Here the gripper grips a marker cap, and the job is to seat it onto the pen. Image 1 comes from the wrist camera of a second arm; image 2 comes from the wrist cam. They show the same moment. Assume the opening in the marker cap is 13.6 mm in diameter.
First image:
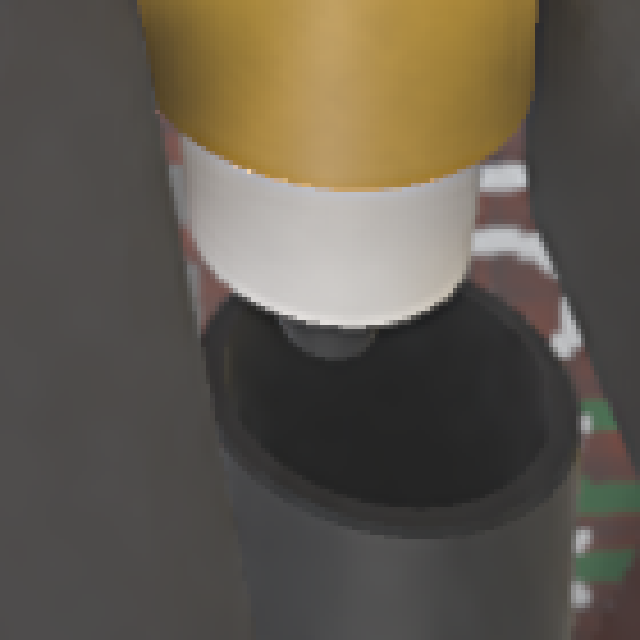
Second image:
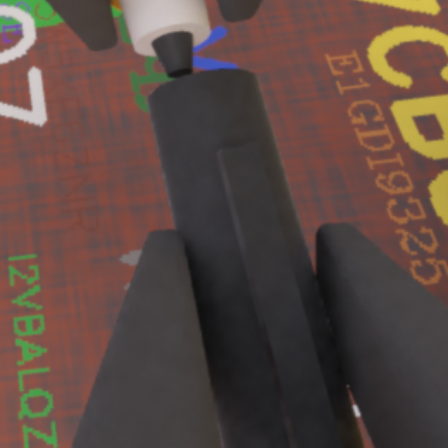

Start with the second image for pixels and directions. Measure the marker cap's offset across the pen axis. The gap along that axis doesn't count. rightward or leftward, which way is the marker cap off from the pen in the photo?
rightward
